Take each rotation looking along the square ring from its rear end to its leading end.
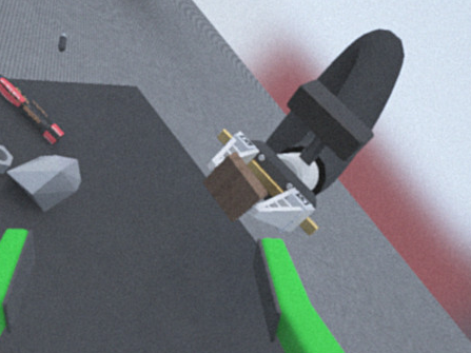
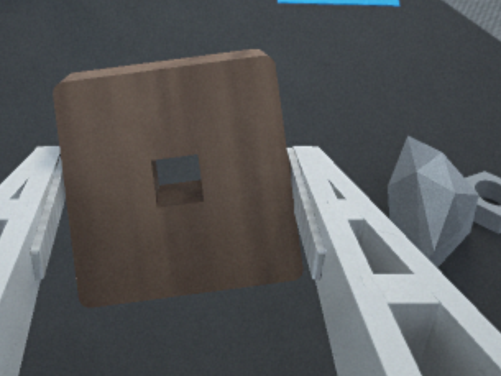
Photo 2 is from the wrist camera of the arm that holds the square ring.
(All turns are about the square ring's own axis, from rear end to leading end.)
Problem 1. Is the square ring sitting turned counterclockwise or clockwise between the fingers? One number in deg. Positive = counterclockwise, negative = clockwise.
+8
